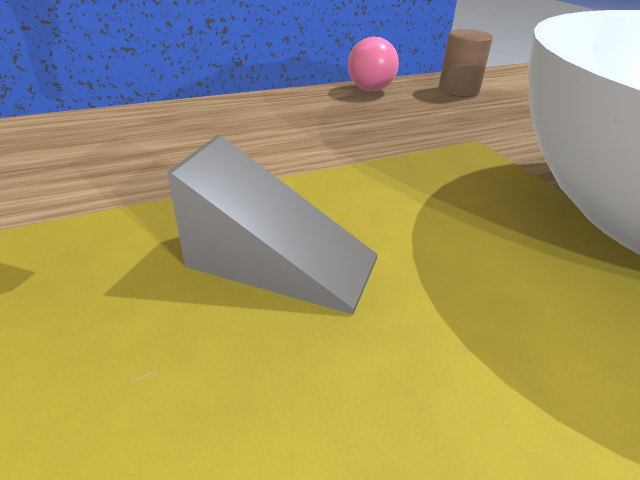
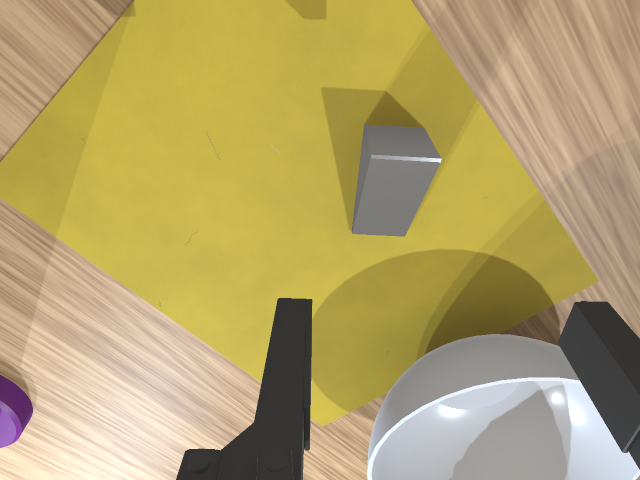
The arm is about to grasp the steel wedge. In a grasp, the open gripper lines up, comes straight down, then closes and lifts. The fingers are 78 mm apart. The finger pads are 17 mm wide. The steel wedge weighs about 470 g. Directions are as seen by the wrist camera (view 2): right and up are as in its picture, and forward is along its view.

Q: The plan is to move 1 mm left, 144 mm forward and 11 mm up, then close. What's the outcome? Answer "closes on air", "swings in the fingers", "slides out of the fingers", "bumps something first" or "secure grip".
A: closes on air

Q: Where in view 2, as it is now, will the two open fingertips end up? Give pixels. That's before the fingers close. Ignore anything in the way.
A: (315, 261) and (439, 262)
